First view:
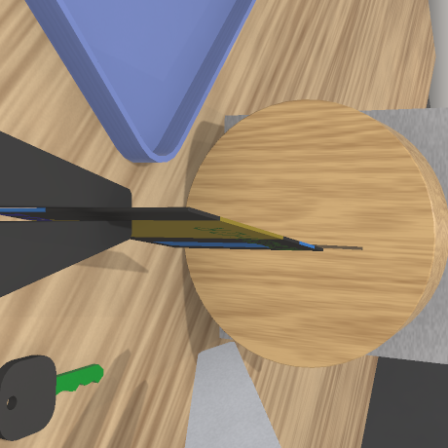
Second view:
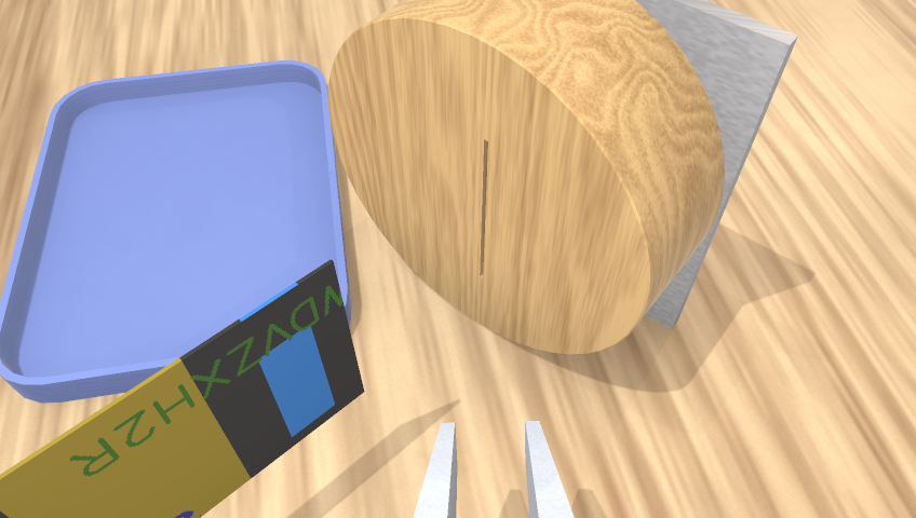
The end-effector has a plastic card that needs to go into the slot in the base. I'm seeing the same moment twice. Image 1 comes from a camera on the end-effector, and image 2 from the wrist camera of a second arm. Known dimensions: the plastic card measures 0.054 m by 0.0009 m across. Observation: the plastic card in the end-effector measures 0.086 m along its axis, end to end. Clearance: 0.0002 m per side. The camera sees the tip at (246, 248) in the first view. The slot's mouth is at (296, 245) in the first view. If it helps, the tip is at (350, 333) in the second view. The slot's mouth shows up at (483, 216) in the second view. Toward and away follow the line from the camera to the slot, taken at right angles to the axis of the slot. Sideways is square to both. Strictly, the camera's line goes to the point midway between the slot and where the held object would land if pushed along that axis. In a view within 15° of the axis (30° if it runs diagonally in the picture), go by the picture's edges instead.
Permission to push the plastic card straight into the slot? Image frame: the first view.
No. Tilt the plastic card's back end 8 degrees down in the image, pivoting on its tip. Shift the plastic card 1 mm down in the image and 1 mm farther from the camera. Then slide it straight in.
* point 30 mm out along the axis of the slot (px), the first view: (267, 248)
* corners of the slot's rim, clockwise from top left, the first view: (238, 240), (360, 246), (359, 249), (238, 243)
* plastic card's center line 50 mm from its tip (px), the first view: (167, 229)
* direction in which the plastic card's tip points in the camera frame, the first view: [0.39, 0.14, 0.91]
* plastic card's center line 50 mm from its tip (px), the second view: (156, 471)
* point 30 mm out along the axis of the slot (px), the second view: (409, 286)
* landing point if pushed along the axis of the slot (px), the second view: (479, 211)
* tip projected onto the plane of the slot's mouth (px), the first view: (298, 242)
